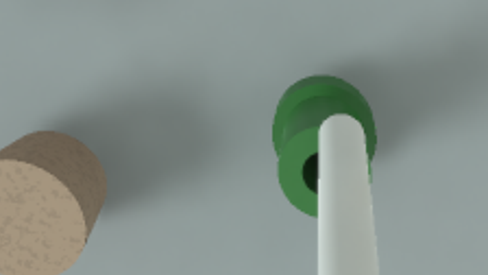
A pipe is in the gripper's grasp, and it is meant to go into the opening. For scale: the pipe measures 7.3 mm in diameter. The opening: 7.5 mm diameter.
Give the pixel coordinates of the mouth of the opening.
[325, 173]
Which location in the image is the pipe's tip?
[341, 136]
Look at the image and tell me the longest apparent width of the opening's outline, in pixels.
46
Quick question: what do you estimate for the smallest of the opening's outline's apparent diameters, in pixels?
44
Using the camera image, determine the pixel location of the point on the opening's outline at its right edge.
[347, 172]
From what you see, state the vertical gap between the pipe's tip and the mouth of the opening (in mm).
1.9
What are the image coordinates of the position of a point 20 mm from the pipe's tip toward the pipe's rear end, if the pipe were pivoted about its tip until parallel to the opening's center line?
[344, 171]
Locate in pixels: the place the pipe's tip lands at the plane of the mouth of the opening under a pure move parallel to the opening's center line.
[341, 133]
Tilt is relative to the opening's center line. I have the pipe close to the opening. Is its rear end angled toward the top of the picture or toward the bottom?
Bottom
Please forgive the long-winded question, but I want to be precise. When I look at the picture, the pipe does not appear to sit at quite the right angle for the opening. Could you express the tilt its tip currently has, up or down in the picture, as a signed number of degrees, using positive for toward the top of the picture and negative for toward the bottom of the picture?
+6°
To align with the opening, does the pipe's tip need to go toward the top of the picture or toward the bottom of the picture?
down
